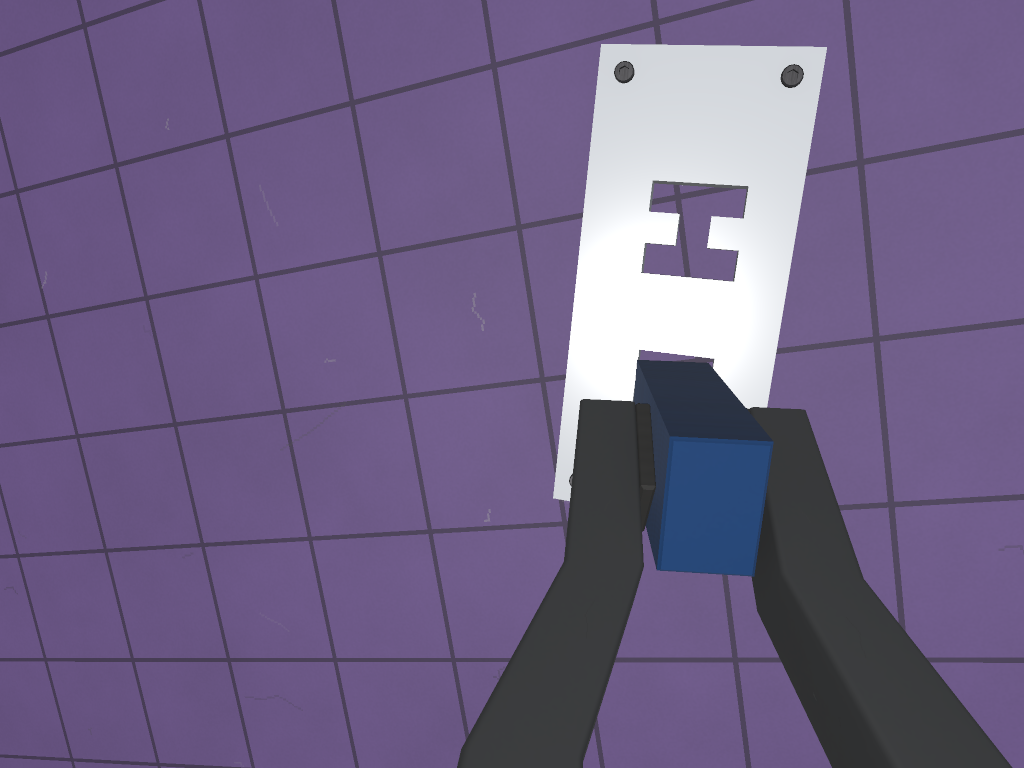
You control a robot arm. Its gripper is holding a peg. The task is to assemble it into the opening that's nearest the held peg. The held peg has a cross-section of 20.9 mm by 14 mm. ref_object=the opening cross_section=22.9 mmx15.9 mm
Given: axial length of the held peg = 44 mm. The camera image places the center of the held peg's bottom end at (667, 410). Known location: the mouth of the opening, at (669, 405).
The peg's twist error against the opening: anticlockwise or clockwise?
The twist error is anticlockwise.

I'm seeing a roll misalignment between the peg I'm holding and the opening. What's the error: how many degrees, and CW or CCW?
3° CCW

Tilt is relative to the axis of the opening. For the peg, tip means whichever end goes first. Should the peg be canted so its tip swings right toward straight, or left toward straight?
Right

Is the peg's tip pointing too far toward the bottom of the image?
No

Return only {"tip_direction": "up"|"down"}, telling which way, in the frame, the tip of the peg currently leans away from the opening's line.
{"tip_direction": "up"}

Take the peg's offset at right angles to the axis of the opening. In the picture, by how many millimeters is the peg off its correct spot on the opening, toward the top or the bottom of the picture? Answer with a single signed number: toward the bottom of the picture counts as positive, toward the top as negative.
-1 mm

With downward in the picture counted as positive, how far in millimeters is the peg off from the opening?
-1 mm
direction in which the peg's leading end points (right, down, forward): [0.07, -0.28, 0.96]
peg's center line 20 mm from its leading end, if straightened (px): (662, 433)
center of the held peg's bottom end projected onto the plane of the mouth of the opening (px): (669, 399)
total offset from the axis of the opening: 0.001 m
